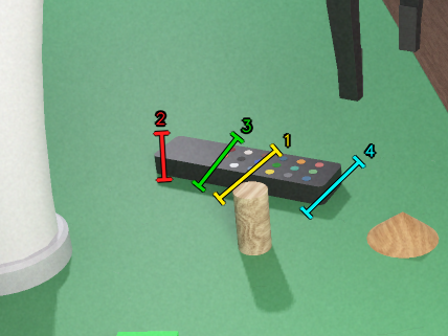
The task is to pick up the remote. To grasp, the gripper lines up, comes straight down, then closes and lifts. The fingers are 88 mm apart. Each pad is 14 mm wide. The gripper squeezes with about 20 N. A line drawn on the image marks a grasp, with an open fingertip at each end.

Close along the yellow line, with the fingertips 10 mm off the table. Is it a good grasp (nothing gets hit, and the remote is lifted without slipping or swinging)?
Yes.
